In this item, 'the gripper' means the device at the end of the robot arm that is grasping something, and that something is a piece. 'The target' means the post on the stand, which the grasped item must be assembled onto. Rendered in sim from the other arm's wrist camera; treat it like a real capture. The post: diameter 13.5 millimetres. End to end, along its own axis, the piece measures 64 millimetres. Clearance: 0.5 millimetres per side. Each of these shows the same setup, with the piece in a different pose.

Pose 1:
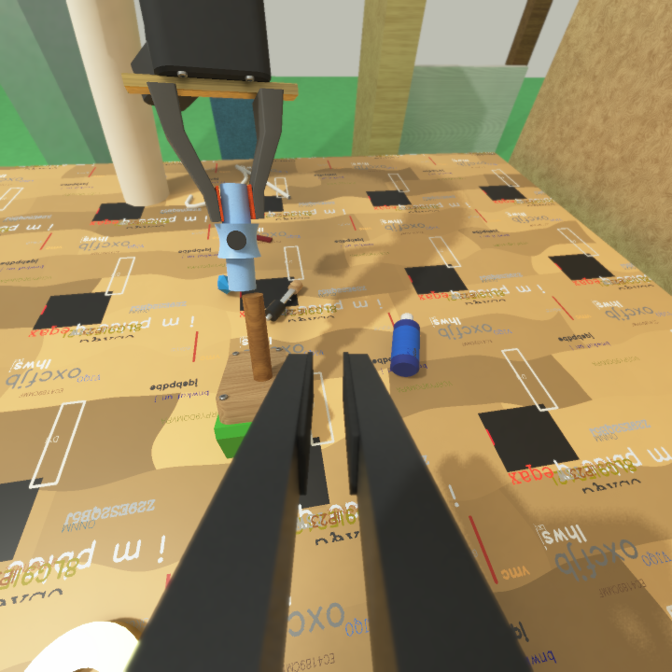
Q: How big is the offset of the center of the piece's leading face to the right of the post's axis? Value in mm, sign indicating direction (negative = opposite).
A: -5.7
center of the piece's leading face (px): (242, 289)

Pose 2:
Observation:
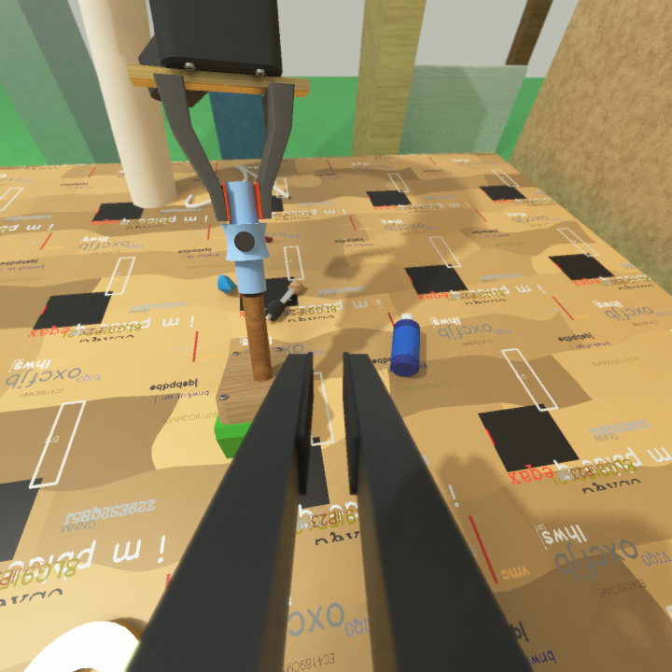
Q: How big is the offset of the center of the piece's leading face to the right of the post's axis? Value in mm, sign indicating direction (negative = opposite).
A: 0.4
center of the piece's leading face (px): (252, 290)

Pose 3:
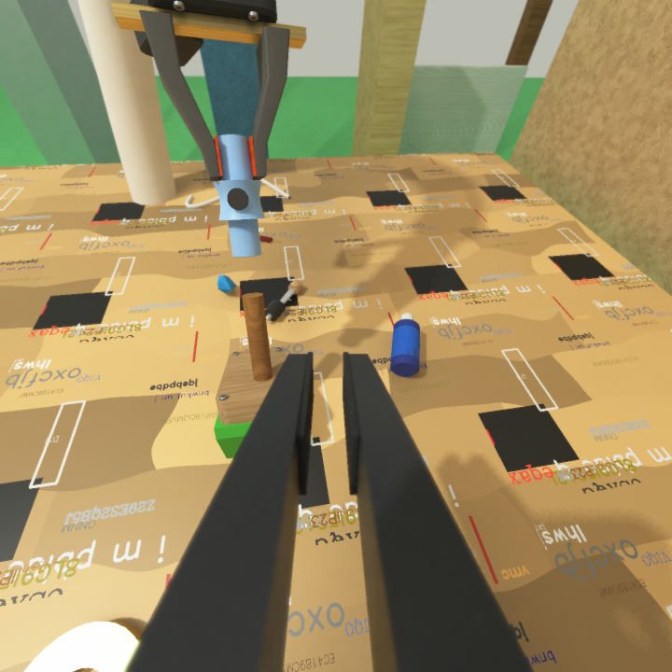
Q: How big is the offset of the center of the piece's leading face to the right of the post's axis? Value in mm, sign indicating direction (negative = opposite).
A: 0.0
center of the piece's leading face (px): (247, 255)

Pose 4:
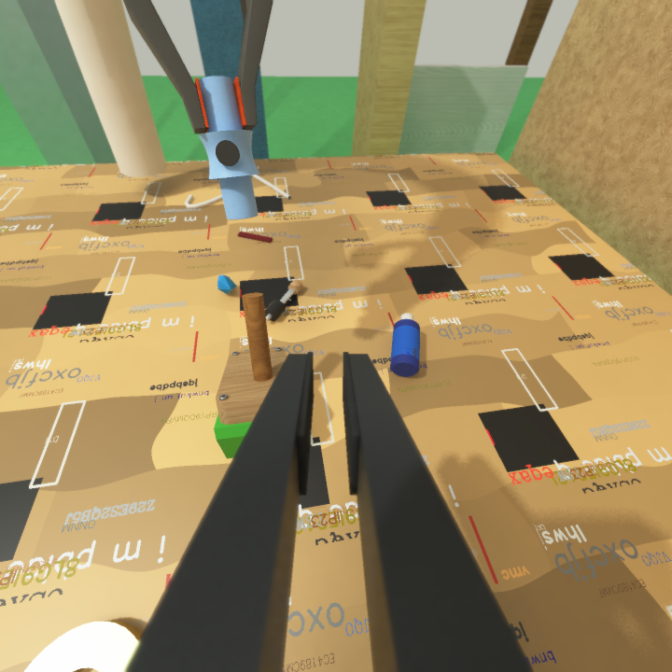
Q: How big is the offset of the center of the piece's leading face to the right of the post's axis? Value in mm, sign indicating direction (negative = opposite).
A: 0.2
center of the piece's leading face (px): (242, 217)

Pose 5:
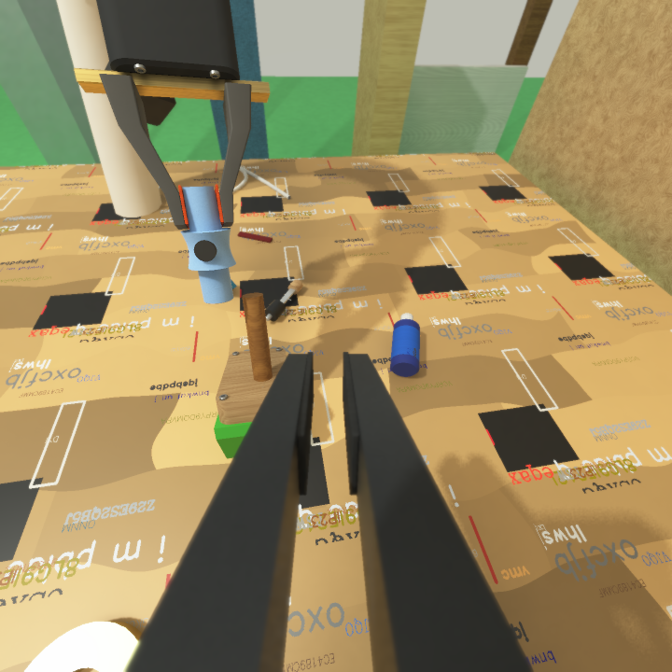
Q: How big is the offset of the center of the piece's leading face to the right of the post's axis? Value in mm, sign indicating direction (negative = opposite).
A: -20.8
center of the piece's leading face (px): (219, 299)

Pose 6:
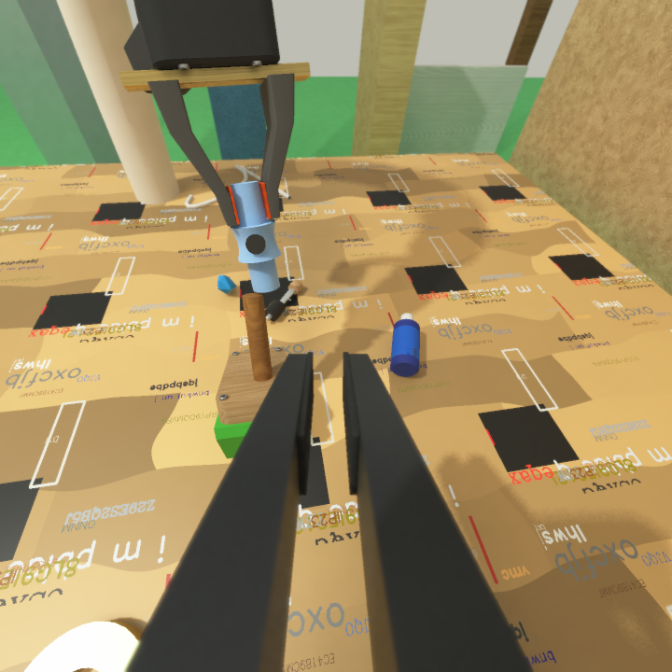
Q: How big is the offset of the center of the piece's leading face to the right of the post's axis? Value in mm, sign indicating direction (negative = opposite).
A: 9.7
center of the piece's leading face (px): (266, 287)

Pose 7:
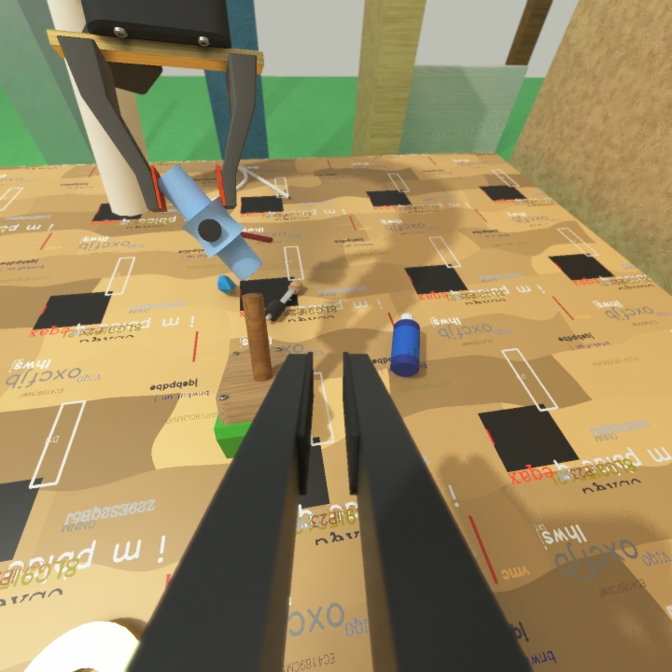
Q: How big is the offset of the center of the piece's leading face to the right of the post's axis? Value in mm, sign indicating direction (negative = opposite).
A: 1.3
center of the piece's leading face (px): (251, 271)

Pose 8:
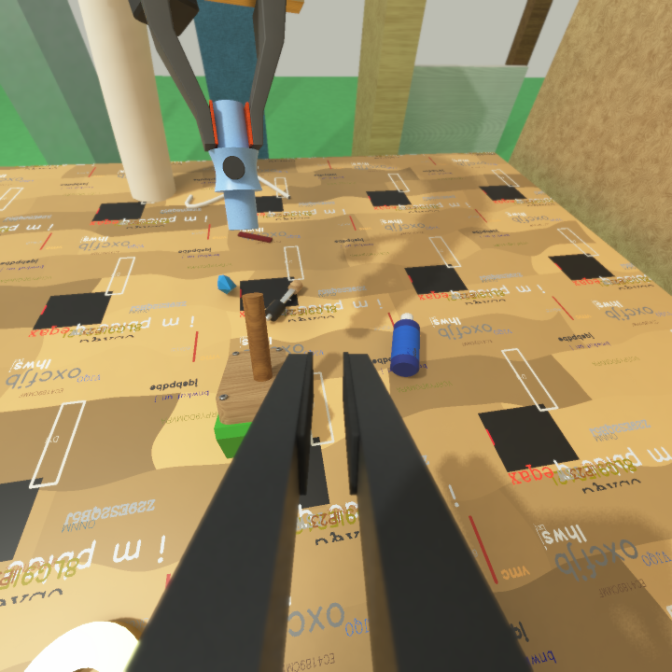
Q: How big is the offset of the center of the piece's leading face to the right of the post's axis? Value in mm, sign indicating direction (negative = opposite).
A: 0.0
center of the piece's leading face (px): (243, 229)
